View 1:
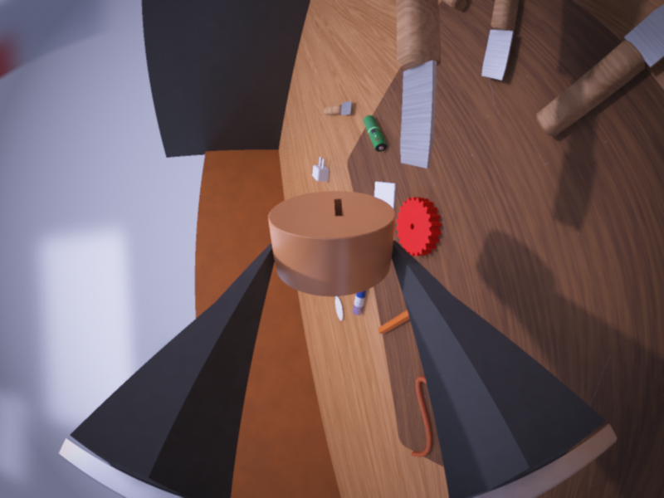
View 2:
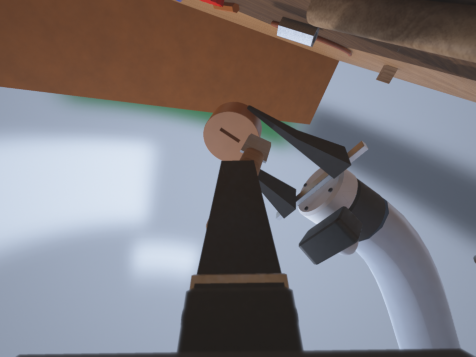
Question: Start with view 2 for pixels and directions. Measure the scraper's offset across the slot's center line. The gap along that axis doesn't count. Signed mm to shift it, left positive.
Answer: 27 mm
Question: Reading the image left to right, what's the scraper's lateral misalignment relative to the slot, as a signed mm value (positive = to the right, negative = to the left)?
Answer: +27 mm
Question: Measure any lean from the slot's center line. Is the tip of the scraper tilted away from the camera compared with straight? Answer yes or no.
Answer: yes
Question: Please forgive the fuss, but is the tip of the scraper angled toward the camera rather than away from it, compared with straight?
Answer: No
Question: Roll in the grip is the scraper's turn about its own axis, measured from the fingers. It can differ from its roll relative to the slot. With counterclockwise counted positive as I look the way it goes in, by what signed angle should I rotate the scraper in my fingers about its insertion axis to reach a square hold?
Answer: 19°
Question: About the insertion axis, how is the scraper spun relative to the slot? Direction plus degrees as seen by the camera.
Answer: CCW 13°
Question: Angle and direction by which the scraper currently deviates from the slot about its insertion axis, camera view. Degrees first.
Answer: 13° counterclockwise
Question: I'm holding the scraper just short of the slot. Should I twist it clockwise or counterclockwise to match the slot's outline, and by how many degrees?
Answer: Clockwise, 13 degrees.
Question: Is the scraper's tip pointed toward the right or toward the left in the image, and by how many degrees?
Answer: Toward the right, 5°
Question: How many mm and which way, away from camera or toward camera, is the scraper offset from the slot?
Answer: 19 mm toward the camera.
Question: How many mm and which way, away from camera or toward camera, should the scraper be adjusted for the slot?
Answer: 19 mm away from the camera.
